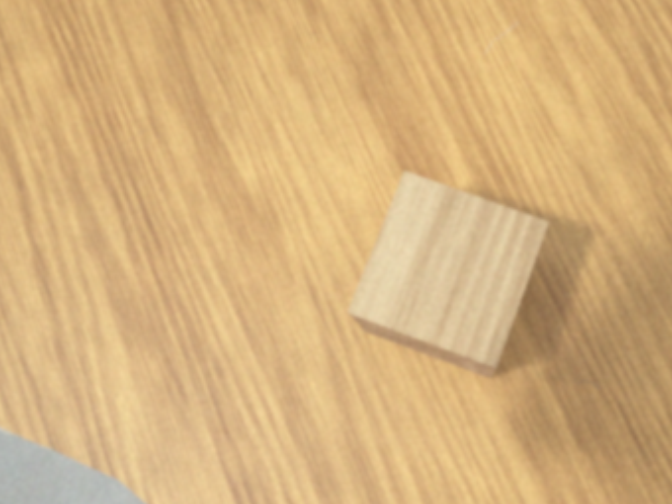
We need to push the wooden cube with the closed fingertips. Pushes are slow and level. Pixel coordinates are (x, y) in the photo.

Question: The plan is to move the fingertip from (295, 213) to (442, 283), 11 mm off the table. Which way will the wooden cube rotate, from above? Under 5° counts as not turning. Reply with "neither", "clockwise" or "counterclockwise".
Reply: neither
